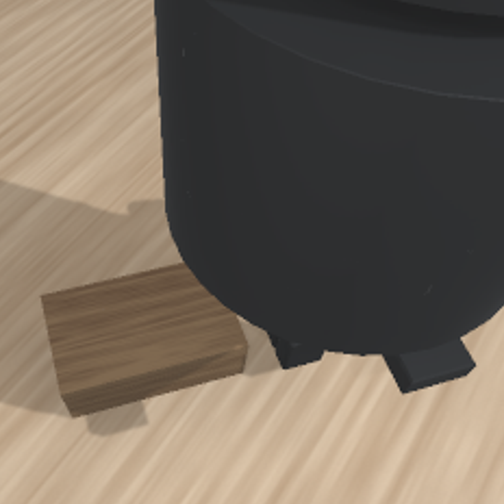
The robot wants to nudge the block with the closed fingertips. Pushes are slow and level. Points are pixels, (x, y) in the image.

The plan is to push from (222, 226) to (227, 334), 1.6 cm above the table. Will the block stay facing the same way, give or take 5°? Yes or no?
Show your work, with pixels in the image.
In the image, it goes mostly down.
The center of mass is at (144, 335). Projected to the push's height, it's at (143, 326).
The push's line passes right of the center of mass.
Pushing down, right of the center of mass, turns it clockwise.
Answer: No
